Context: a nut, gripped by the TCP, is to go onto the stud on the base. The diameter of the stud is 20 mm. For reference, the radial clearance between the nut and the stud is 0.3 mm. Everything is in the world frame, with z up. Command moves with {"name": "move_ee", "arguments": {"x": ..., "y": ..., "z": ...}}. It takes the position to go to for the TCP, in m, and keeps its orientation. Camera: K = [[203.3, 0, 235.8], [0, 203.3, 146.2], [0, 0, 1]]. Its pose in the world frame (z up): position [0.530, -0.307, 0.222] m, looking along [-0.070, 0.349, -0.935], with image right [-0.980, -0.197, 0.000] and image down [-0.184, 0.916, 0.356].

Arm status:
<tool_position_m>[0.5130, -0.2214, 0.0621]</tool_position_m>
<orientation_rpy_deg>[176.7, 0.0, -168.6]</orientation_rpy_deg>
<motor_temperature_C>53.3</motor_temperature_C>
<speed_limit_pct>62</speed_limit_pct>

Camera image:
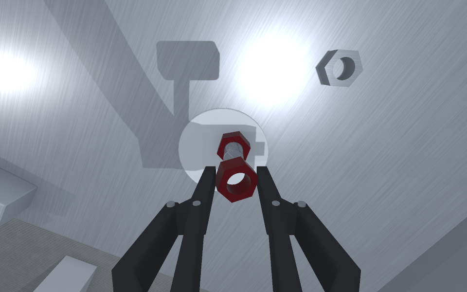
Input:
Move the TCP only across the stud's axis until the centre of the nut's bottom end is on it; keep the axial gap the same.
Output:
{"name": "move_ee", "arguments": {"x": 0.5150, "y": -0.2282, "z": 0.0621}}
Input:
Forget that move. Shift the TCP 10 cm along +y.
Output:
{"name": "move_ee", "arguments": {"x": 0.5130, "y": -0.1214, "z": 0.0621}}
